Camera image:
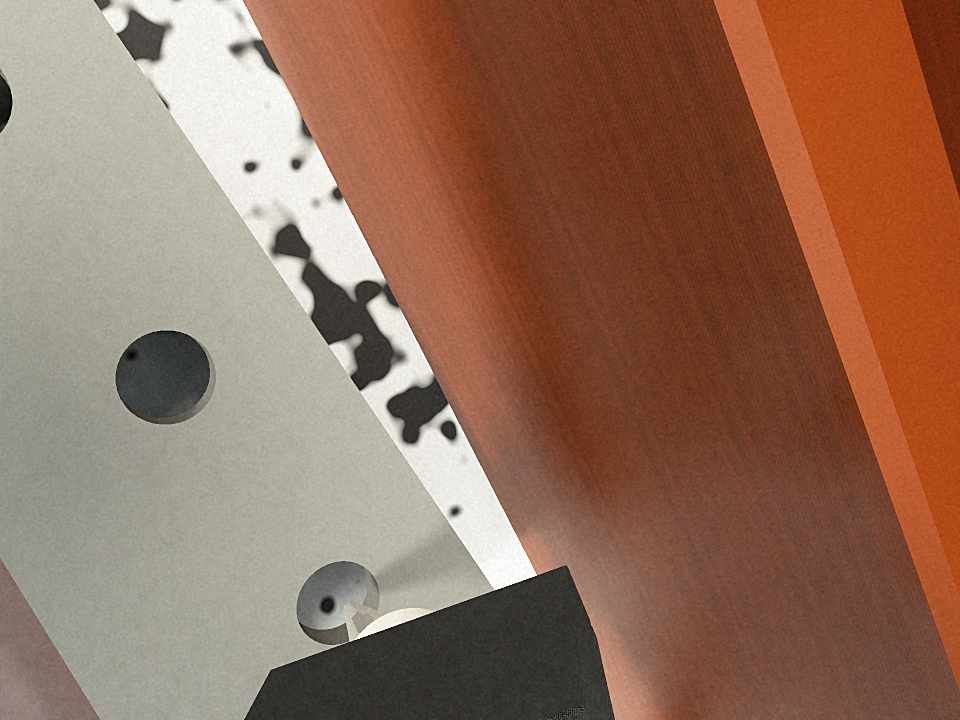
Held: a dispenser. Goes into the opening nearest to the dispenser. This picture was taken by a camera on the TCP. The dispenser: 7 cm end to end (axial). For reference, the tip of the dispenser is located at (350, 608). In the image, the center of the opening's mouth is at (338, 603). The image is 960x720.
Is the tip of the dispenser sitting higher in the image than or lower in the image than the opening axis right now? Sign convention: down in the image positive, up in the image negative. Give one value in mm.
-0.3
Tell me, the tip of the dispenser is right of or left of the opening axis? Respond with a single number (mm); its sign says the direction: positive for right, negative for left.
0.6
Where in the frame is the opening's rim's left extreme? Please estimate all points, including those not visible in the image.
(296, 609)
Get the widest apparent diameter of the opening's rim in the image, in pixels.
89 px
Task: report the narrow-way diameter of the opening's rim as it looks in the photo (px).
77 px
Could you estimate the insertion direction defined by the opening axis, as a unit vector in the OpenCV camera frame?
[-0.42, -0.08, 0.90]
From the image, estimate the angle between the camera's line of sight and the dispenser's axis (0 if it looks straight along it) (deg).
26°
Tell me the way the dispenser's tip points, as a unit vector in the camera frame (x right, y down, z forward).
[-0.42, -0.08, 0.90]
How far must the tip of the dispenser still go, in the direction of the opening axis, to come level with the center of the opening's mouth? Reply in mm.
2.7 mm
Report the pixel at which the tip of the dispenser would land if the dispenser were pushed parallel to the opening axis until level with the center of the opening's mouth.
(343, 599)
